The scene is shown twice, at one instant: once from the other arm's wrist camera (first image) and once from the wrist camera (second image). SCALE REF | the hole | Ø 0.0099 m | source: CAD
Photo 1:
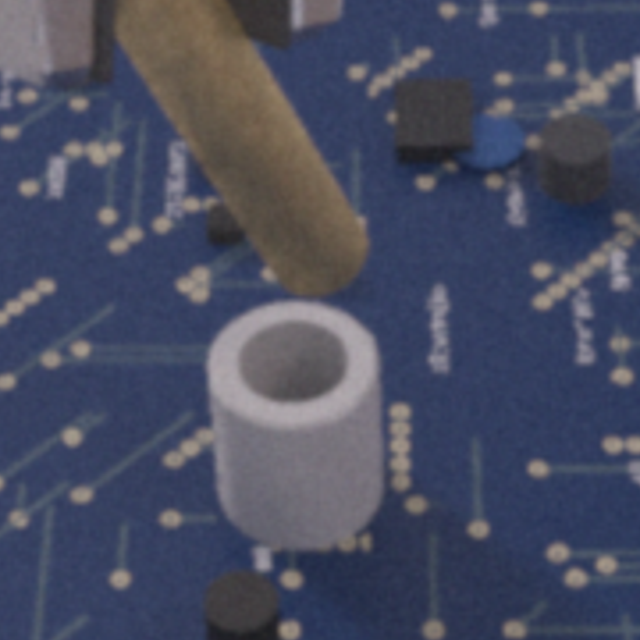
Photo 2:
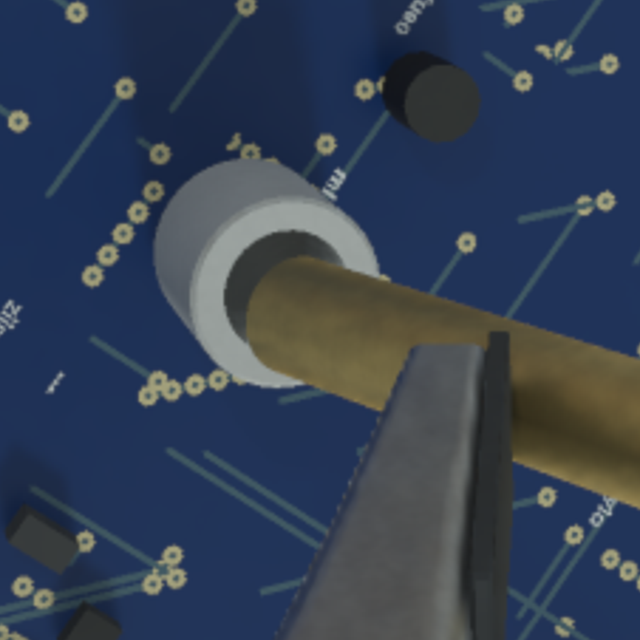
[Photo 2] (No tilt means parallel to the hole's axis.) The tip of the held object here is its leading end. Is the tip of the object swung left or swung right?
It's swung left.

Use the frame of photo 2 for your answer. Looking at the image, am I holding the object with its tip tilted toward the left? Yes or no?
Yes

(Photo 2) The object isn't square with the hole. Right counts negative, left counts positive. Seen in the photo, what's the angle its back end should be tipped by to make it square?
21°

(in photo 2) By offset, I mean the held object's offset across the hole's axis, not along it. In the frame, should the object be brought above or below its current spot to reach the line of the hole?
Below

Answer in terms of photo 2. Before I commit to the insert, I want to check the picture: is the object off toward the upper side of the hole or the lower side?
It's off toward the upper side in the picture.

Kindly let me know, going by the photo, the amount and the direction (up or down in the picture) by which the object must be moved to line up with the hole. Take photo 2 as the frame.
Down, 1.7 mm

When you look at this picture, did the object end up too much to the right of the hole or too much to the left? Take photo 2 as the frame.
left
